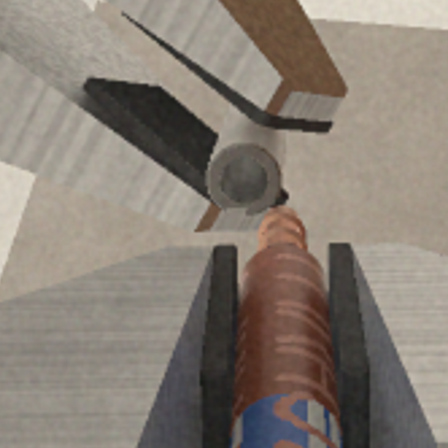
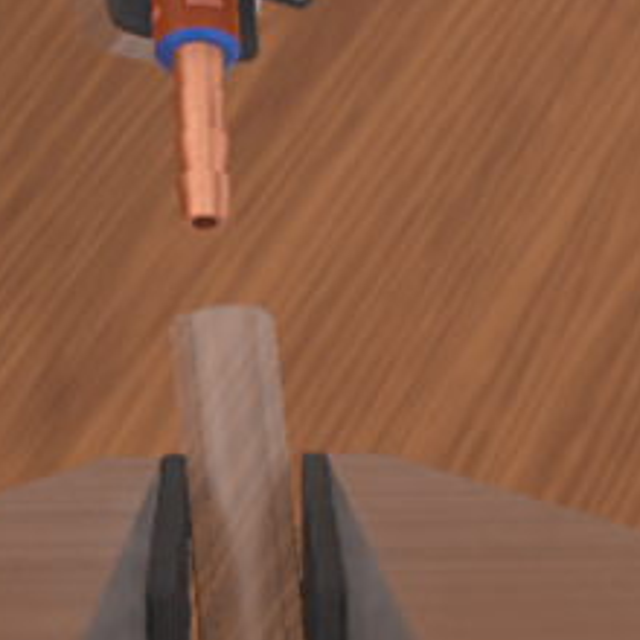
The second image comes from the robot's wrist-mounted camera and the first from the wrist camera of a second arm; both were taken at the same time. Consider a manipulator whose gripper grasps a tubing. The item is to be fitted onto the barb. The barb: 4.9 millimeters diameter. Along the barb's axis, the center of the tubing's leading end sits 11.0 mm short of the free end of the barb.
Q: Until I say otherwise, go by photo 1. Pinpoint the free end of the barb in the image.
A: (281,223)
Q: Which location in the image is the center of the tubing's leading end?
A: (243,180)
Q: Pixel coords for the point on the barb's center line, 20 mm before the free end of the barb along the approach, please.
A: (280,166)
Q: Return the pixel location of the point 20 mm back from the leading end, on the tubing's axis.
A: (252,142)
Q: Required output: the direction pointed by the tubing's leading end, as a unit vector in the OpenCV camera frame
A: [-0.04, 0.27, -0.96]
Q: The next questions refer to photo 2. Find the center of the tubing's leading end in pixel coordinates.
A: (221,320)
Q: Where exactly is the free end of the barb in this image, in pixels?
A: (205,223)
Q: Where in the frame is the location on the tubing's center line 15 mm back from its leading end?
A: (239,499)
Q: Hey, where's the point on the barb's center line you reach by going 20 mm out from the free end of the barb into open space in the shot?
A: (215,441)
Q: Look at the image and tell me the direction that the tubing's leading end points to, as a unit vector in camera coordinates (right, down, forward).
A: [-0.09, -0.96, 0.25]
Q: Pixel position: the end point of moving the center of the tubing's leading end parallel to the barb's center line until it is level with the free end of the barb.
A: (215,200)
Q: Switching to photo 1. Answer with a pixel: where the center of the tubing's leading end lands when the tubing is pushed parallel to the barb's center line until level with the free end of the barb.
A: (241,212)
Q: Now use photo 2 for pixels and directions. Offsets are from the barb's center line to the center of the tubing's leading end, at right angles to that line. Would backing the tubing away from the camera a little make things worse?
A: No
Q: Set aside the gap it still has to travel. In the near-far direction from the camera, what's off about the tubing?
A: It's too near the camera.
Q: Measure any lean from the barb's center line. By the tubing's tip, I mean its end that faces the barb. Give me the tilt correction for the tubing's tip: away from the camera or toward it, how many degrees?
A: Away from the camera, 4°
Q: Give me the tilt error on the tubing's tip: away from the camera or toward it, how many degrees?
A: Toward the camera, 4°
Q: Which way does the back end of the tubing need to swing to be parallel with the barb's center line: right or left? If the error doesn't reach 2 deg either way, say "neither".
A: left
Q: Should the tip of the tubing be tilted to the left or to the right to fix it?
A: The tip should be tilted to the right.
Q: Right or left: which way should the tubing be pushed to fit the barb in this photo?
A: It should be pushed to the left.
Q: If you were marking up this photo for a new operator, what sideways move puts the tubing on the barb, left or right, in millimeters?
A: Left, 1.0 mm
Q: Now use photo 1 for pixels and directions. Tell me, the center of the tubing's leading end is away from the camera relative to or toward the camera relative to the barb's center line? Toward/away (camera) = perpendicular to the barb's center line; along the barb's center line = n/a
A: toward
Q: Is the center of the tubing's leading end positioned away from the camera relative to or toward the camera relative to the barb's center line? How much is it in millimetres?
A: 1.1 mm toward
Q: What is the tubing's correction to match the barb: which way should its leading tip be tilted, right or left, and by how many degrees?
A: Right, 2 degrees
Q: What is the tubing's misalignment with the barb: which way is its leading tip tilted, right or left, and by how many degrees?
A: Left, 2 degrees
